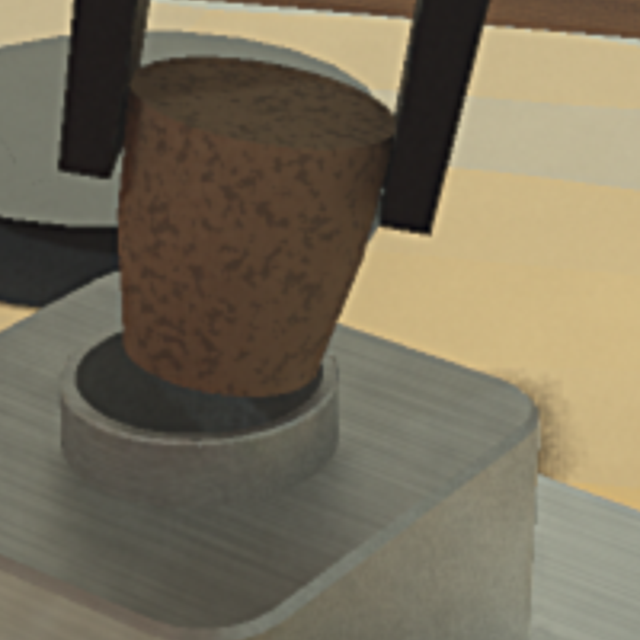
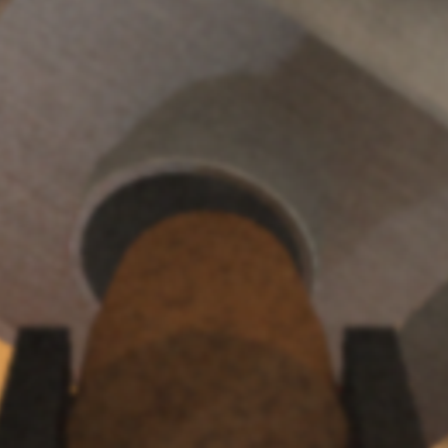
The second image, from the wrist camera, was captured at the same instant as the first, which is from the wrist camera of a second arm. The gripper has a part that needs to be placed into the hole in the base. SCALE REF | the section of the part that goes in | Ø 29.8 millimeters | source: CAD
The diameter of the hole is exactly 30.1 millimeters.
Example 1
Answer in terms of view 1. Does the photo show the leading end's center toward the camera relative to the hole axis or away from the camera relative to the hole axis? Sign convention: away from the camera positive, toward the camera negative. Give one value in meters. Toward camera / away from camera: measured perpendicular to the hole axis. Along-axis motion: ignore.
-0.0013
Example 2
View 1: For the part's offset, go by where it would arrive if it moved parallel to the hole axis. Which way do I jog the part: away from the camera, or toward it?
away
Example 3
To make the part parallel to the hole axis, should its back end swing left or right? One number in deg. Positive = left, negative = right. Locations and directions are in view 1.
+10
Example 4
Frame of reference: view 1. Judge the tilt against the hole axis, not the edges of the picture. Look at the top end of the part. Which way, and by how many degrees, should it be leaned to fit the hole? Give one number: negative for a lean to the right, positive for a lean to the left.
+10°
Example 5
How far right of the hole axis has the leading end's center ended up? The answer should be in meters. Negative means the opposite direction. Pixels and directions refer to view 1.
+0.0026
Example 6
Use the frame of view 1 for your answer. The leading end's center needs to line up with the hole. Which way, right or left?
Left
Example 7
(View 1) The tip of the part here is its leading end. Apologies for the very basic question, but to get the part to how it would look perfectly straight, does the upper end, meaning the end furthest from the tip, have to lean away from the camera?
No
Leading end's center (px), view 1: (221, 353)
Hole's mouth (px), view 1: (199, 372)
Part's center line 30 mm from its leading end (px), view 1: (261, 122)
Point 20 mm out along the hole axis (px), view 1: (196, 224)
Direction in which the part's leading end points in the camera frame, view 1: [-0.20, 0.93, 0.32]
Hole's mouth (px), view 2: (190, 267)
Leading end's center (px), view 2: (206, 289)
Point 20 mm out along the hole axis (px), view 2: (162, 365)
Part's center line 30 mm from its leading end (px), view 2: (206, 432)
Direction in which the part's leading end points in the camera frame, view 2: [0.00, -0.48, 0.88]
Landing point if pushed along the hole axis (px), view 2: (210, 274)
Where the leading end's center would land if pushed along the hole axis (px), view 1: (221, 376)
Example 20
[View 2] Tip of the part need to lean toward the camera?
Yes
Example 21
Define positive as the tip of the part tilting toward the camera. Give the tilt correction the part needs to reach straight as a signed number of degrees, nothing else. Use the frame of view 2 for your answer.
7
